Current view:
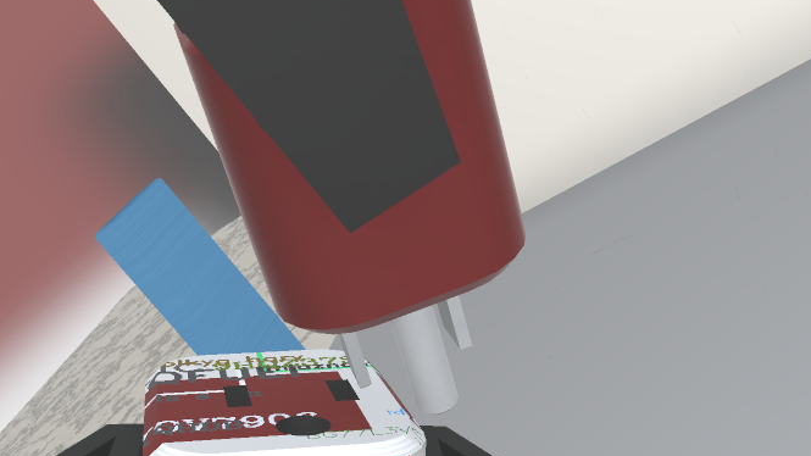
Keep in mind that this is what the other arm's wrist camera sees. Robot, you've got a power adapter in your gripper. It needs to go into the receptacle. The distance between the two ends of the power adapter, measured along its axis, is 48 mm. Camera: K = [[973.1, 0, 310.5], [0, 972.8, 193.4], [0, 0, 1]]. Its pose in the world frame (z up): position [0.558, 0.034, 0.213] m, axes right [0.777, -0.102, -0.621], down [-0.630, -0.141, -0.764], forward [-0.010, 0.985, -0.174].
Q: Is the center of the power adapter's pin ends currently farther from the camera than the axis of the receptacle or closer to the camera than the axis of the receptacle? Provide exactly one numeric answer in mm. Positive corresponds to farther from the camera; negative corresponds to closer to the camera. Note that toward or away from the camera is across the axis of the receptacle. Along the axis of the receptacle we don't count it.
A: 1.7

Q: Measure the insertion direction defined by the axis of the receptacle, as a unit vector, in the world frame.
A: [-0.62, -0.02, -0.78]

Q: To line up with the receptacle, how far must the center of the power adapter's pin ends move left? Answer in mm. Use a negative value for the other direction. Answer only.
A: 14.6

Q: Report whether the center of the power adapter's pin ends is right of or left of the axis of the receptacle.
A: Right

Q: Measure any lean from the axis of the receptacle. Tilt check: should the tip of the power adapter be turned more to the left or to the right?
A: left

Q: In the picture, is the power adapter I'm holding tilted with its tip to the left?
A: No

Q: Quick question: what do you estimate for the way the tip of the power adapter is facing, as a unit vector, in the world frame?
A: [-0.34, 0.20, -0.92]

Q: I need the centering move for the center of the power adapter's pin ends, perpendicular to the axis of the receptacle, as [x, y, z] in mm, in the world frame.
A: [-11.5, 0.5, 9.1]

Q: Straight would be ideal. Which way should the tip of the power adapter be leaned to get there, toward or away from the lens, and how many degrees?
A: Toward the lens, 15.9°

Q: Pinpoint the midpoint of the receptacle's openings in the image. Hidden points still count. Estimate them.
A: [295, 407]

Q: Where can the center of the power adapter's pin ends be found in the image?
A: [422, 377]

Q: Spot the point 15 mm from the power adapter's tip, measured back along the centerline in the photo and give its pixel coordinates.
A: [388, 266]

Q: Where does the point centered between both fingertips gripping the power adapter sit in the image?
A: [369, 166]

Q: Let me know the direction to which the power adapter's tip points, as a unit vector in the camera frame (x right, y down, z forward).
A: [0.29, 0.89, 0.36]

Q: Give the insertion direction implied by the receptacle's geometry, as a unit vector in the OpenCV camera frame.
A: [0.01, 0.99, 0.13]

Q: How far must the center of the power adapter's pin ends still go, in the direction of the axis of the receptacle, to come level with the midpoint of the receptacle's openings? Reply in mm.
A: 3.1 mm

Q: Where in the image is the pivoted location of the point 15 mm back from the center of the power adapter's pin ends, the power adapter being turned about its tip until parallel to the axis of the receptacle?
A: [423, 250]

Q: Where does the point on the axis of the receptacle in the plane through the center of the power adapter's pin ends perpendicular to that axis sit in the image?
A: [295, 381]

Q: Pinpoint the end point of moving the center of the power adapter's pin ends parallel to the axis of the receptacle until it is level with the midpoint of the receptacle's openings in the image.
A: [422, 403]
